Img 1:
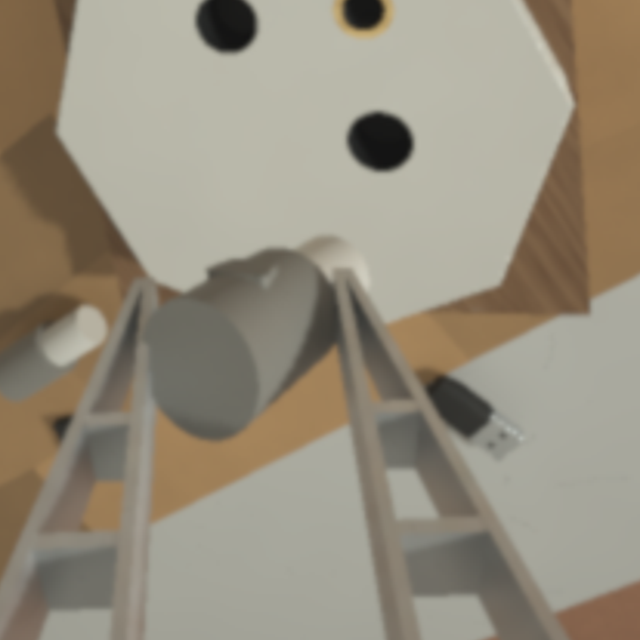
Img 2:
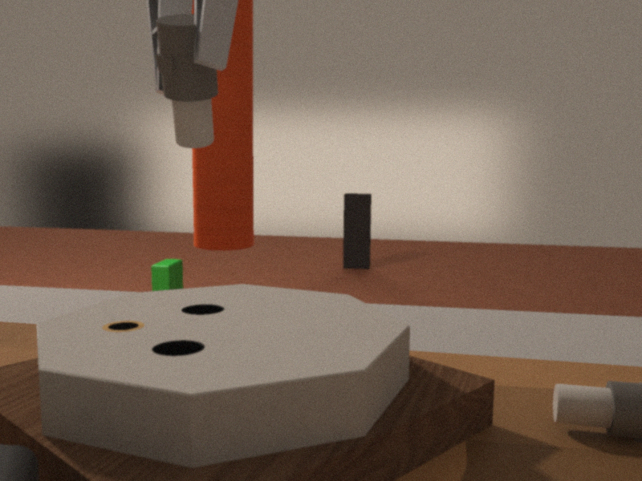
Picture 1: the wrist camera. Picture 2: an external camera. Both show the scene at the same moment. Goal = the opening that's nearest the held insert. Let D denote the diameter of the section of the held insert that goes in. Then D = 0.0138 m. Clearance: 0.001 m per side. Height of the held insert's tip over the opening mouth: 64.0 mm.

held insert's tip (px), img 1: [333, 272]
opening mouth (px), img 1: [380, 142]
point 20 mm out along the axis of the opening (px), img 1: [371, 178]
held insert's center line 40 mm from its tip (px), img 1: [210, 359]
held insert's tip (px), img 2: [195, 141]
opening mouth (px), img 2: [203, 309]
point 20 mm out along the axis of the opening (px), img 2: [202, 258]
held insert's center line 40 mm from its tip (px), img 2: [185, 29]
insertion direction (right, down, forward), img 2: [-0.01, 0.99, 0.15]
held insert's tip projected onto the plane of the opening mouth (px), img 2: [198, 311]
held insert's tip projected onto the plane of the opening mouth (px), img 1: [372, 130]

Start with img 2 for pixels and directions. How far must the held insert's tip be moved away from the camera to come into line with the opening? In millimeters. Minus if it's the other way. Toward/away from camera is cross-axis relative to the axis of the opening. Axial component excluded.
3.2

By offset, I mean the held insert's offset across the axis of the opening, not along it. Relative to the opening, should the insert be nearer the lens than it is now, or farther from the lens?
Farther

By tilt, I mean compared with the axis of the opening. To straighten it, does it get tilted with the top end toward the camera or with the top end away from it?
Top away

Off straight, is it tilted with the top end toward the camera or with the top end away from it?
Top toward

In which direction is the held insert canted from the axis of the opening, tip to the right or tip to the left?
right

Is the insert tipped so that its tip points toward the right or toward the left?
Its tip points toward the right.
